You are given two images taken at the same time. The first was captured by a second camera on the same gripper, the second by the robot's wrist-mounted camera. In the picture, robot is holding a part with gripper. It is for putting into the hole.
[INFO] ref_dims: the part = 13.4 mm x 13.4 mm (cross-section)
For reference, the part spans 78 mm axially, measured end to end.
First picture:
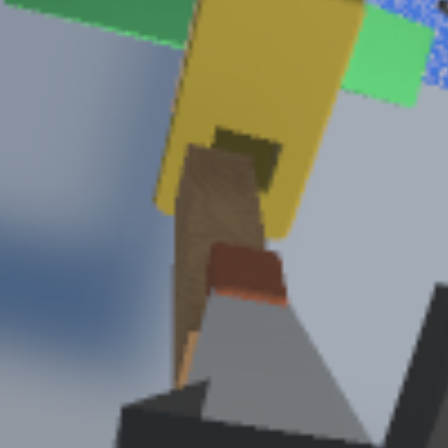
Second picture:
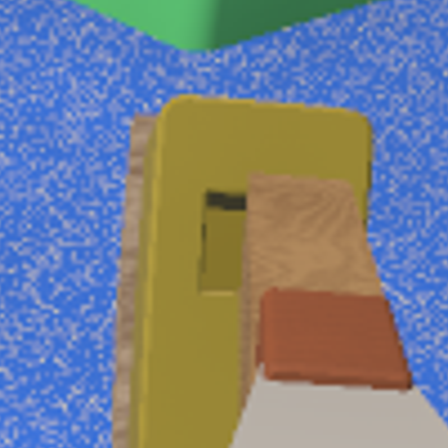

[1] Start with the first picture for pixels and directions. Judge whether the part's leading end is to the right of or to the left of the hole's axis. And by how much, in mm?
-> left, 4.8 mm
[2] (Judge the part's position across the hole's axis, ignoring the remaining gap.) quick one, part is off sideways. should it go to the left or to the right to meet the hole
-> to the right
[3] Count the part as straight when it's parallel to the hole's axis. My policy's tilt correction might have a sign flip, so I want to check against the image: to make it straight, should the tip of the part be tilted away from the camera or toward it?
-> The tip should be tilted toward the camera.
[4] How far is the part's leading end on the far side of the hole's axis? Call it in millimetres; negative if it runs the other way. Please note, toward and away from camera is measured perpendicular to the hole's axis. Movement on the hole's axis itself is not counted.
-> 2.9
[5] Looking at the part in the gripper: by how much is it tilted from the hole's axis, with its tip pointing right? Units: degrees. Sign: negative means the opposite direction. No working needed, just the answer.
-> -7
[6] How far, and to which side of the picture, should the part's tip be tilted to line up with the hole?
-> 7° to the right
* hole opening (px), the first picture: (241, 161)
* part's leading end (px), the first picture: (213, 179)
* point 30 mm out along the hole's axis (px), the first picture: (219, 262)
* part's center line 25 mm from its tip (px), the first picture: (216, 228)
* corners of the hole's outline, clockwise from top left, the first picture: (215, 127), (281, 144), (265, 193), (202, 177)
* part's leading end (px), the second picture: (294, 223)
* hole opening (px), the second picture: (254, 244)
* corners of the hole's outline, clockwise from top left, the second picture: (208, 192), (306, 199), (299, 296), (201, 290)
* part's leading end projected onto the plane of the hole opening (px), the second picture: (289, 224)
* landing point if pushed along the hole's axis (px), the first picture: (216, 166)
